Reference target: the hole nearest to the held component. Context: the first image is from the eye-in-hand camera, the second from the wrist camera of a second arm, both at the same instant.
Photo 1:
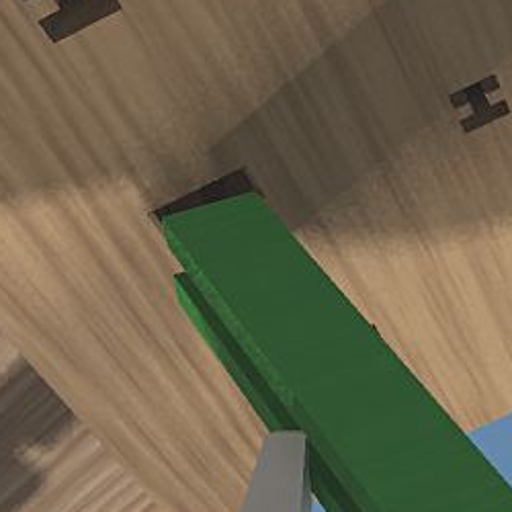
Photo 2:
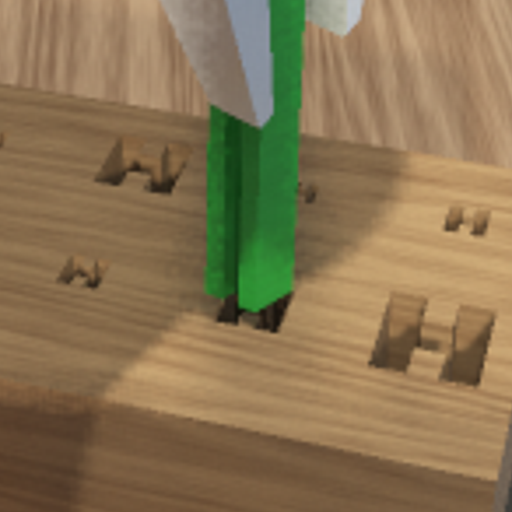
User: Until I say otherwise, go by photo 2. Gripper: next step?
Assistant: Swing the held component's back end 3 degrees left and 15 degrees to the near side, pivoting on its leading end. Twist it 21 degrees counterclockwise, as seen from its back end. Move the held component 0.8 mm right and 0.6 mm to the far side. Then push it straight in.
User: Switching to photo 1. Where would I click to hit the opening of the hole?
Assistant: [221, 228]
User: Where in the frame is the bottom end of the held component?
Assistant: [216, 247]
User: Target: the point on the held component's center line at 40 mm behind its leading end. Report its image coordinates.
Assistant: [393, 474]
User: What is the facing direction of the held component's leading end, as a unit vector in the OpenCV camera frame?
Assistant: [-0.46, -0.59, 0.66]
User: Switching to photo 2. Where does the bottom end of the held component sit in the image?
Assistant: [249, 291]
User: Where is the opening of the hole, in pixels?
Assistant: [254, 303]
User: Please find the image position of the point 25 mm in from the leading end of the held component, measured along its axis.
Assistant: [253, 140]
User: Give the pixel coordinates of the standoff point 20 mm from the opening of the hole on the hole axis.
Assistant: [252, 205]
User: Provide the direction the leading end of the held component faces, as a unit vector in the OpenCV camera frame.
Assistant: [-0.05, 0.89, 0.46]
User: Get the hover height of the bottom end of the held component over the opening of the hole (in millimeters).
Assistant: 3.2 mm
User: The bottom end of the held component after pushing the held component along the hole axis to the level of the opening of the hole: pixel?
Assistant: [249, 306]
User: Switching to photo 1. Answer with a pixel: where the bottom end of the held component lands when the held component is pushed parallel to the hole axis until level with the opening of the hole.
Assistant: [211, 227]
